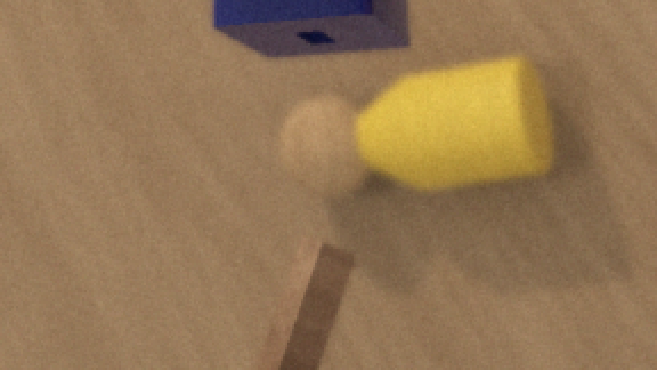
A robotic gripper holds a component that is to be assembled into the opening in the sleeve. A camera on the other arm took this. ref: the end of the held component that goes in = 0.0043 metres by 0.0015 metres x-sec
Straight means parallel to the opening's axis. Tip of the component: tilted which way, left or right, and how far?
22° to the right
